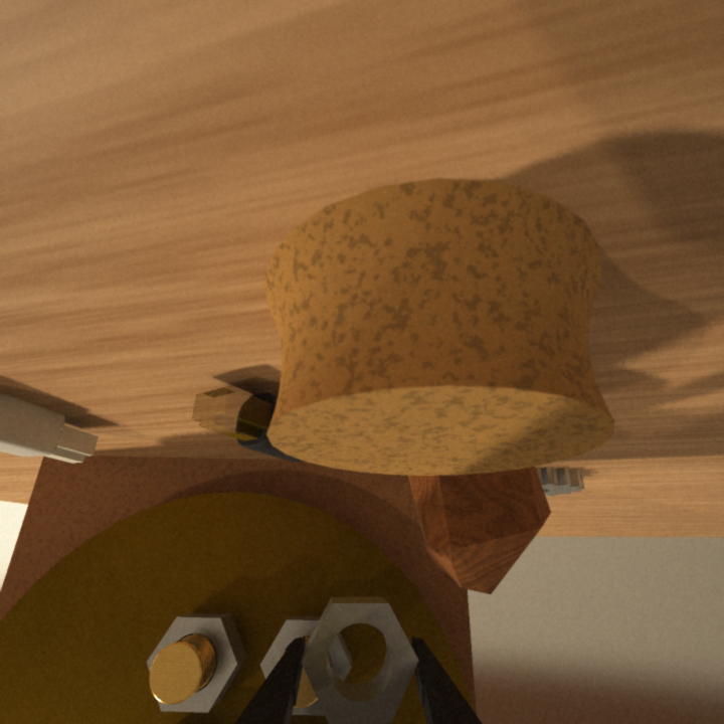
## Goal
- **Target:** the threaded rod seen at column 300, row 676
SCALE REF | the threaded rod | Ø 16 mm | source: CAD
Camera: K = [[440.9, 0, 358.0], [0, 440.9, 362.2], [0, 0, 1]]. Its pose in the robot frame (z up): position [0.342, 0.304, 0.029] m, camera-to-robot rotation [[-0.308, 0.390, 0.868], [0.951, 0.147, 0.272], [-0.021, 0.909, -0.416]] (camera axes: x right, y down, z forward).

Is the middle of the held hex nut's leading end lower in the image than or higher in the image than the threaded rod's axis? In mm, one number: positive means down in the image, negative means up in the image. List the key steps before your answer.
Leading end at (356, 648), threaded rod at (300, 676)
Gap along the axis ≈ 11.1 mm
Pushed straight on, it lands at (356, 642)
Its miss has a component of 34.1 px up in the image
Scale that way ≈ 3.99 px/mm
Offset = 34.1 / 3.99 = 8.5 mm
=> -8.5
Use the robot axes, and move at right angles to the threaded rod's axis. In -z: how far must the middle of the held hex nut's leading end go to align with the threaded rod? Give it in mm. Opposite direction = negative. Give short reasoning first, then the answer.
Move right ≈ -16.6 mm, along [-0.31, 0.95, -0.02]
Move down in the image ≈ 8.5 mm, along [-0.01, 0.02, 1.00]
z: -16.6 × -0.02 + 8.5 × 1.0 = 8.8 mm
=> -8.8
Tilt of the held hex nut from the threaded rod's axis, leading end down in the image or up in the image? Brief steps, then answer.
Leading end at (356, 648)
10 mm back along its center line: (359, 657)
If it were straight, that would be at (356, 655)
The difference has a component of 2.4 px down in the image
At about 4.6 px/mm, that's 2.4 / 4.6 = 0.5 mm
Its rear end leans asin(0.5 / 10) = 3° that way, so its leading end points up in the image
=> up
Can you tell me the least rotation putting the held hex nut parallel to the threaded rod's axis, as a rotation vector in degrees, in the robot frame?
[1, -3, 4]
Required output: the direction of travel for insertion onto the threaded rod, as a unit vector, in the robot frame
[0.95, 0.31, 0.00]
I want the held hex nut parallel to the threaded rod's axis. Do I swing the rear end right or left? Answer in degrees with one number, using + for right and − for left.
-4
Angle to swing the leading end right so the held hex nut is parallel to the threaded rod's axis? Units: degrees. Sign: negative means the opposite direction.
4
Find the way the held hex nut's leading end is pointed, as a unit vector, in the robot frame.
[0.97, 0.24, -0.05]
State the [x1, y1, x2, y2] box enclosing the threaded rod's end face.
[275, 647, 324, 706]
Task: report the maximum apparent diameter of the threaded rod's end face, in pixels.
60 px
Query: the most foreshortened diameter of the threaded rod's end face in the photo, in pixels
49 px
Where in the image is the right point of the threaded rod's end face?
(325, 676)
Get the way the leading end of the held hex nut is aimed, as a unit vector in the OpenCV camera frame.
[-0.07, 0.37, 0.93]
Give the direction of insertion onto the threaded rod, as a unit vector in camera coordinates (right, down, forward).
[0.00, 0.42, 0.91]
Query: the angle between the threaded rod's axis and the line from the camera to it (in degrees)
12°
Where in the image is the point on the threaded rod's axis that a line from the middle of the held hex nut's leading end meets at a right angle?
(295, 685)
